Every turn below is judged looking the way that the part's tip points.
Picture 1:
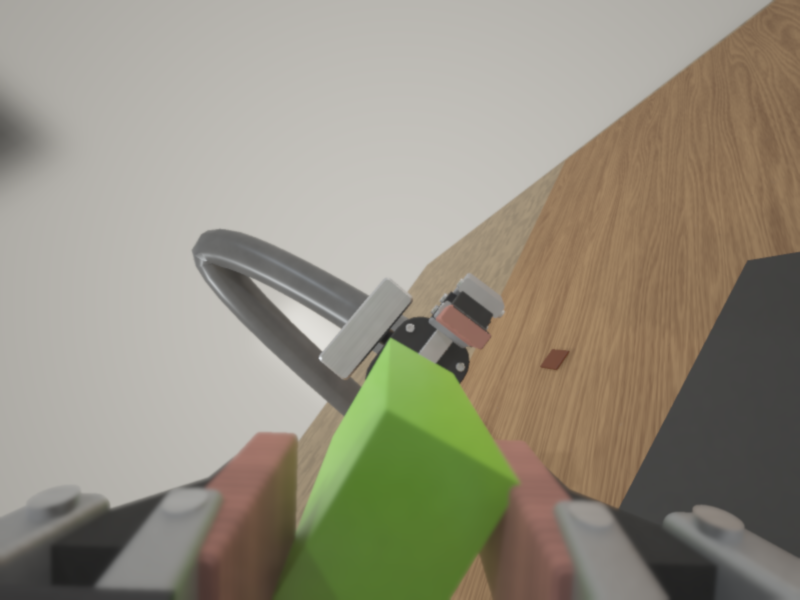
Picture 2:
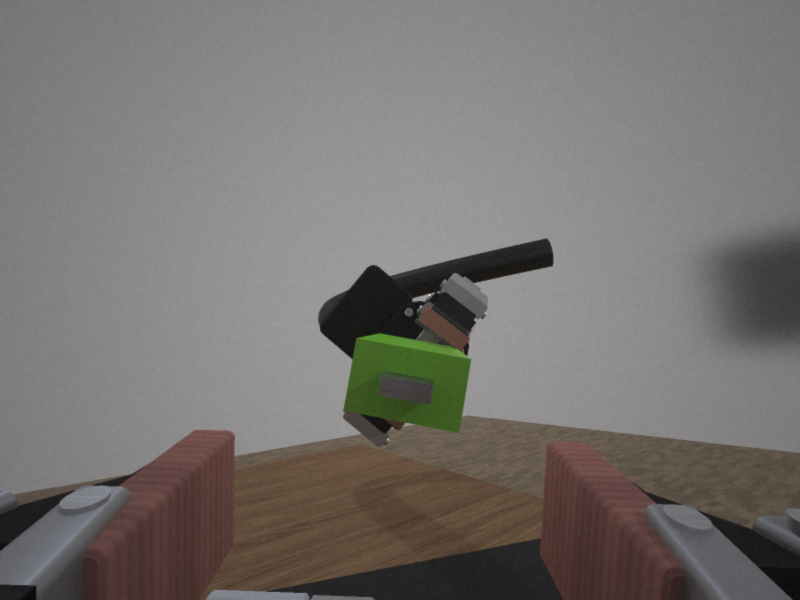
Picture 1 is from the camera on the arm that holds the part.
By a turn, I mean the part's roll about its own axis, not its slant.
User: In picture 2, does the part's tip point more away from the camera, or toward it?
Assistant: Toward
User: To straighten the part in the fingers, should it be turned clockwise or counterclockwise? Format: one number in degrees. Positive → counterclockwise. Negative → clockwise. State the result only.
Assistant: 28
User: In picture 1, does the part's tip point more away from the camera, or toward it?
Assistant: Away
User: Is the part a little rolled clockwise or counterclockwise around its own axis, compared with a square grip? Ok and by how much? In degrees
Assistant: 28° clockwise
